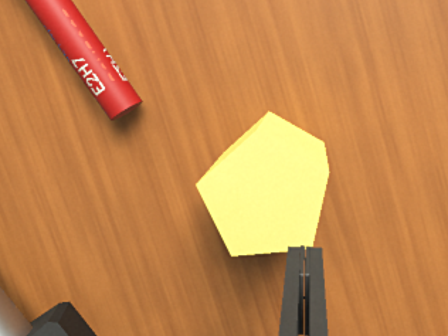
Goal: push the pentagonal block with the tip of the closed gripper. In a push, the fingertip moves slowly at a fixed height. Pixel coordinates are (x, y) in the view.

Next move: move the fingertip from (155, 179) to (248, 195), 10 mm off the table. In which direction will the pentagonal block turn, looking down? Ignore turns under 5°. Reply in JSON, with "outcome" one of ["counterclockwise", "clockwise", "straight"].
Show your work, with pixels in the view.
In the view, it goes mostly right.
The center of mass is at (270, 178). Projected to the push's height, it's at (273, 170).
The push's line passes below the center of mass.
Pushing right, below the center of mass, turns it counterclockwise.
Answer: {"outcome": "counterclockwise"}
